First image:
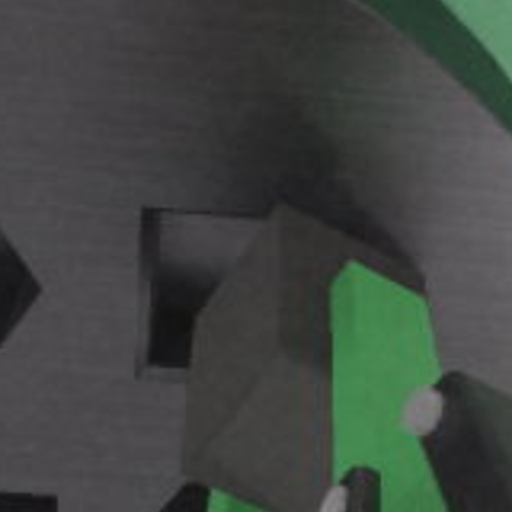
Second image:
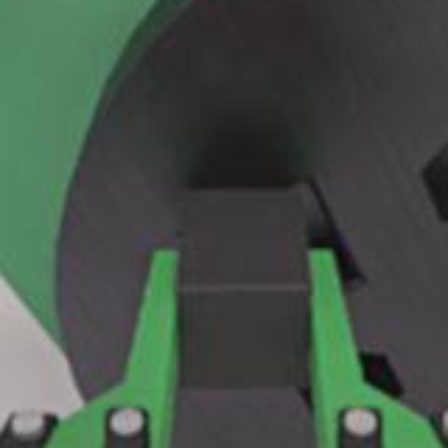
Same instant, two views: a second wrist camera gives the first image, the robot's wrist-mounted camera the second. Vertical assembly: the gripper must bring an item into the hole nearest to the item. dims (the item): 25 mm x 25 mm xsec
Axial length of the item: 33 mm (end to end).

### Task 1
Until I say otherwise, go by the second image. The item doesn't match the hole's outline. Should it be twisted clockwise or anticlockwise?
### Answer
anticlockwise

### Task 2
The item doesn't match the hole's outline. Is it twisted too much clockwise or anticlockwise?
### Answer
clockwise

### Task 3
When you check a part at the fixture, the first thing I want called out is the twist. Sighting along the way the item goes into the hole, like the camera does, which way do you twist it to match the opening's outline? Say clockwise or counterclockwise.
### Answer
counterclockwise

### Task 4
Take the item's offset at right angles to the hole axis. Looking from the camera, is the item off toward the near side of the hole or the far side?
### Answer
Near side

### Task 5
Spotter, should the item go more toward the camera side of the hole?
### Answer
No

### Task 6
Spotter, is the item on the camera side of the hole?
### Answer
Yes

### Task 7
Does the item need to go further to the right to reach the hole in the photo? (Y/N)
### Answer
Y

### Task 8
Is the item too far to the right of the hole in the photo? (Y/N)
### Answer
N
